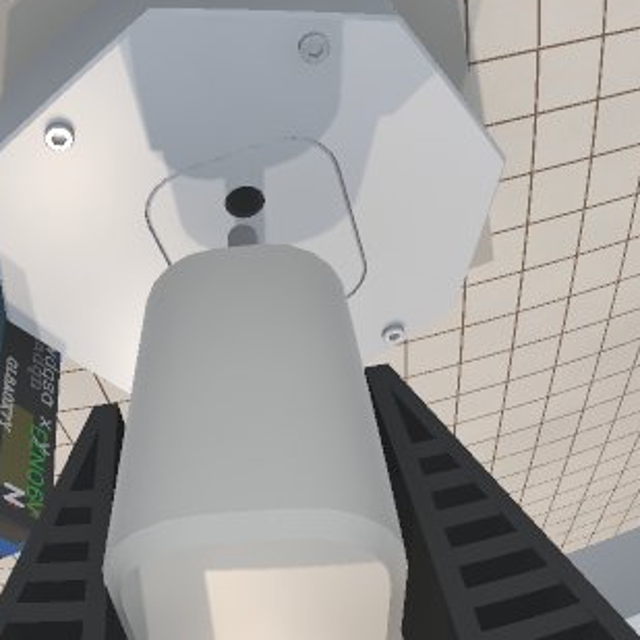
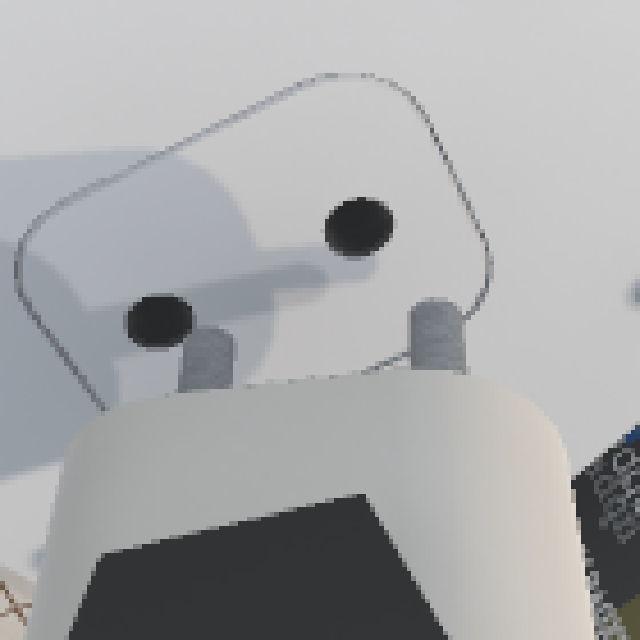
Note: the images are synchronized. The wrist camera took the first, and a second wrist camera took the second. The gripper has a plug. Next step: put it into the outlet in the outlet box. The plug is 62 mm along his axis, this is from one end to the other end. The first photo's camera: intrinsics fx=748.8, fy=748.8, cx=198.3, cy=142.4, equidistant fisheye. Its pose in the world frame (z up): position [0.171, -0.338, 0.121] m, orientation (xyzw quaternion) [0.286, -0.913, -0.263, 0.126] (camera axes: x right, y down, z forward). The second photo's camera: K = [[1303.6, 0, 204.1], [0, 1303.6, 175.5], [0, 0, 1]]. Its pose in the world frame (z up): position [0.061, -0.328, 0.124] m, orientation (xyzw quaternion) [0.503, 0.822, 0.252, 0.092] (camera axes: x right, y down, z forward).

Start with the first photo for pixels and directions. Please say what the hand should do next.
Tilt the plug's rear end 4° to the right and 13° away from the viewer, pivoting on its tip. Twist it 12° anticlockwise, as seen from its rear end. Shift the plug 3 mm to the right and 4 mm toward the viewer. Then guide it straight in.
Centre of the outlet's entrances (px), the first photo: (262, 246)
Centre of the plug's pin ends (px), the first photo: (248, 288)
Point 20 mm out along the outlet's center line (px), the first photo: (283, 341)
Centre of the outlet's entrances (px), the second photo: (258, 275)
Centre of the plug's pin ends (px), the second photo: (320, 326)
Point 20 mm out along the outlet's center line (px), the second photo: (295, 434)
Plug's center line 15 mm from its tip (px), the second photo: (316, 470)
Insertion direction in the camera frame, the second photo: [-0.10, -0.51, 0.86]
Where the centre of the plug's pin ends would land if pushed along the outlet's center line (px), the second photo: (310, 292)
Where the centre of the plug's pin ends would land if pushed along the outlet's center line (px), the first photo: (244, 267)
